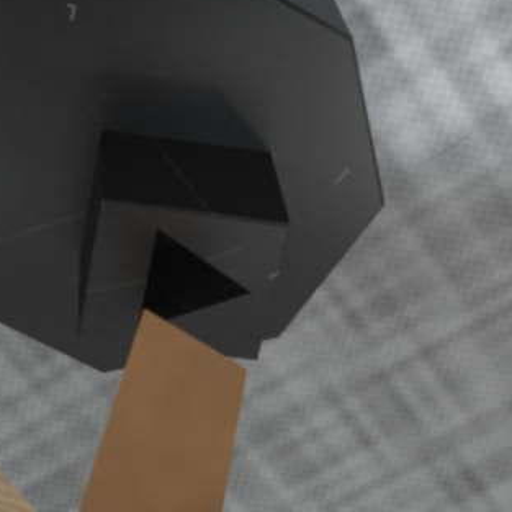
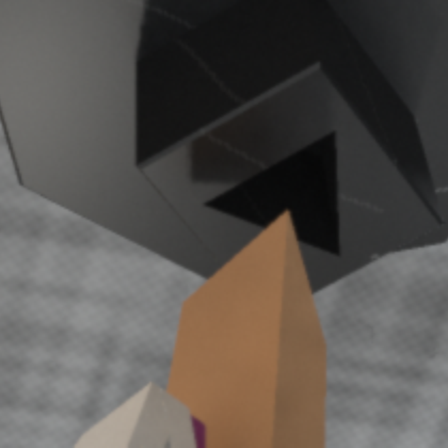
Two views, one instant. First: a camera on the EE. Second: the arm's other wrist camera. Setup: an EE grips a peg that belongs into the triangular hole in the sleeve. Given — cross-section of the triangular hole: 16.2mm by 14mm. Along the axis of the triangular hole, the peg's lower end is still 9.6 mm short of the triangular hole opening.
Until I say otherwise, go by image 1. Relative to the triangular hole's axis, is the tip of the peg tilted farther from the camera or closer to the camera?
Farther

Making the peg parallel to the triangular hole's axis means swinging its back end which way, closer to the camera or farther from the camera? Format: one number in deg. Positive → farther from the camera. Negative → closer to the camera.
3

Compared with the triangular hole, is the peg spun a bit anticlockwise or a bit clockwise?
anticlockwise

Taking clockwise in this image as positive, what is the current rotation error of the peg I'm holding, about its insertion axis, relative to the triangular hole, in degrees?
-12°

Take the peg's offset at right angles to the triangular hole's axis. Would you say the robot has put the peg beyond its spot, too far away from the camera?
Yes

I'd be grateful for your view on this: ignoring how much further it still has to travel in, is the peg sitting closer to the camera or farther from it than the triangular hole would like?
farther
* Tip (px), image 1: (180, 361)
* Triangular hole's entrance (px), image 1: (182, 284)
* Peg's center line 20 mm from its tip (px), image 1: (147, 485)
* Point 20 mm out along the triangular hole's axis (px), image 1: (194, 397)
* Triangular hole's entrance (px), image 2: (292, 197)
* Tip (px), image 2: (265, 286)
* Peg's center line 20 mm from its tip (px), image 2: (253, 426)
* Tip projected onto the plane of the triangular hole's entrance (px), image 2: (257, 215)
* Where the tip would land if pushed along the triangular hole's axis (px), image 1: (175, 309)

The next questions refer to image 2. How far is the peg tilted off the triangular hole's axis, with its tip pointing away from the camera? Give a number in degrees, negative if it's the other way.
13

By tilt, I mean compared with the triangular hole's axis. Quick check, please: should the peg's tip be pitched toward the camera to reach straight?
Yes
